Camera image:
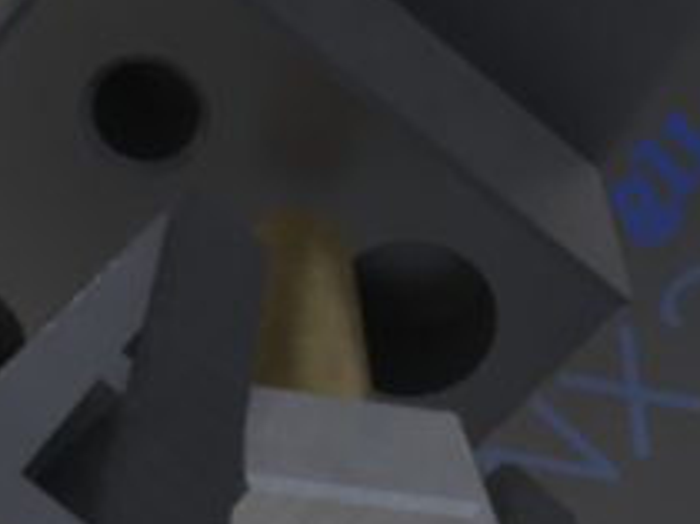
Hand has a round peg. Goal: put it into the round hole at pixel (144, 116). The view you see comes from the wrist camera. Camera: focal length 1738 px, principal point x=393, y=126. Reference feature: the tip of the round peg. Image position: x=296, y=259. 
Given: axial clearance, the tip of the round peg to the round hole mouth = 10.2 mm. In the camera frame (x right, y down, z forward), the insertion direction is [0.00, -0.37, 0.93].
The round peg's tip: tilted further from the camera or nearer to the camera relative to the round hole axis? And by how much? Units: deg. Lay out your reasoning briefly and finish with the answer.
Tip at x=296, y=259
30 mm back along its center line: x=310, y=441
If it were straight, that would be at x=270, y=484
The difference has a component of 48.5 px nearer to the camera
At about 14.64 px/mm, that's 48.5 / 14.64 = 3.3 mm
Its tail end leans asin(3.3 / 30) = 6° that way, so its tip points further from the camera
So: Further, 6°

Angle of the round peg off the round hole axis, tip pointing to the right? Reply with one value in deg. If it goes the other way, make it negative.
-3

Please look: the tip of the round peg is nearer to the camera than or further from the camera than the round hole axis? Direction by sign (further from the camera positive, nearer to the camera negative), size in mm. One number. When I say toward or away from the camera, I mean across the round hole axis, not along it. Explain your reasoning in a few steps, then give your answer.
Tip at x=296, y=259, round hole at x=144, y=116
Gap along the axis ≈ 10.2 mm
Pushed straight in, it lands at x=303, y=203
Its miss has a component of 49.2 px further from the camera
Scale that way ≈ 11.52 px/mm
Offset = 49.2 / 11.52 = 4.3 mm
So: +4.3

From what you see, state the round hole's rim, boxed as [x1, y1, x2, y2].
[89, 65, 198, 166]

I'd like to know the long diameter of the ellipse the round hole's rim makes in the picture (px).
110 px

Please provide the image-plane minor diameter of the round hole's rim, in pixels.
100 px

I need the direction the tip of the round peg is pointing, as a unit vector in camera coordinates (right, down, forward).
[-0.08, -0.28, 0.96]

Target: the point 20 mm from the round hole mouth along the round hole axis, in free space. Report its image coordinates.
x=105, y=224

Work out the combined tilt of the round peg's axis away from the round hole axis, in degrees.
7°
